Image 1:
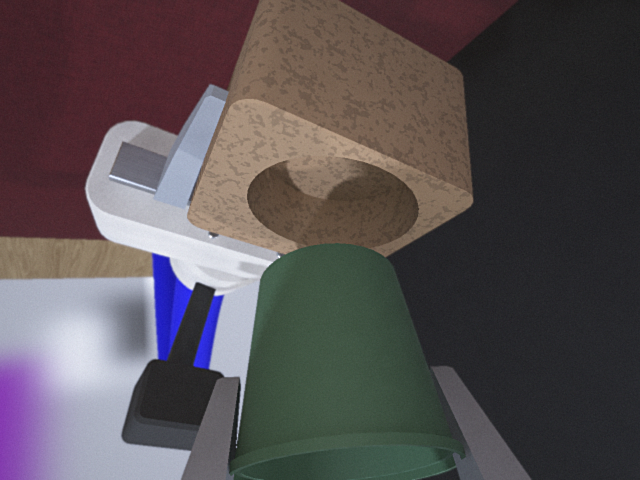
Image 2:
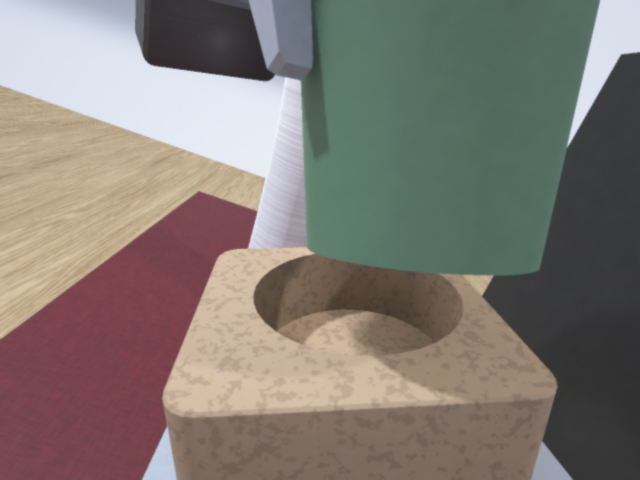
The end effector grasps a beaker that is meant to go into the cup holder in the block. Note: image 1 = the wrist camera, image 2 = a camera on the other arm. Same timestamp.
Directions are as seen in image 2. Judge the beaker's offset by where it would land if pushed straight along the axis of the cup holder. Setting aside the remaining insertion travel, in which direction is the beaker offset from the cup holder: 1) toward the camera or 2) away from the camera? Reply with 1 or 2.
1
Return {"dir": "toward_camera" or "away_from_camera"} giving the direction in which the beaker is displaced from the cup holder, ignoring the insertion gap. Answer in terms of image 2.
{"dir": "toward_camera"}
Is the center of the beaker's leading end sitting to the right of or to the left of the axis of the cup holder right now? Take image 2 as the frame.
right
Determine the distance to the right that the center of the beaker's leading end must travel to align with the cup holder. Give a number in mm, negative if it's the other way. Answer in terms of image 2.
-11.6
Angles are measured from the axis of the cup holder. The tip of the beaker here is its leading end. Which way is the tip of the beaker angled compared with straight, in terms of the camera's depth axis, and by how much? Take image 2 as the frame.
Toward the camera, 15°
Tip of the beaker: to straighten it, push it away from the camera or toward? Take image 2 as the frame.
Away
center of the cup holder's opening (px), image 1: [331, 211]
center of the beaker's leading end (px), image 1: [327, 285]
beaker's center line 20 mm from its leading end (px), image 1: [333, 348]
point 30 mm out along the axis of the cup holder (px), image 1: [319, 314]
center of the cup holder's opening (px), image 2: [356, 290]
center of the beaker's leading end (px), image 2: [415, 253]
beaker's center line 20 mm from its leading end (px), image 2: [425, 144]
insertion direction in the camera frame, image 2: [-0.01, 0.93, 0.37]
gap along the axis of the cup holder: 15.7 mm
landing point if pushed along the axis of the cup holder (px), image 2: [408, 324]
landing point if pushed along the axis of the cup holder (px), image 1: [332, 239]
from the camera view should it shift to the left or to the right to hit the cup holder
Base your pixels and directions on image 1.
to the left
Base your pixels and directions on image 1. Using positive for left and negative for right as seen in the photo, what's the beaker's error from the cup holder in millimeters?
-1.3 mm
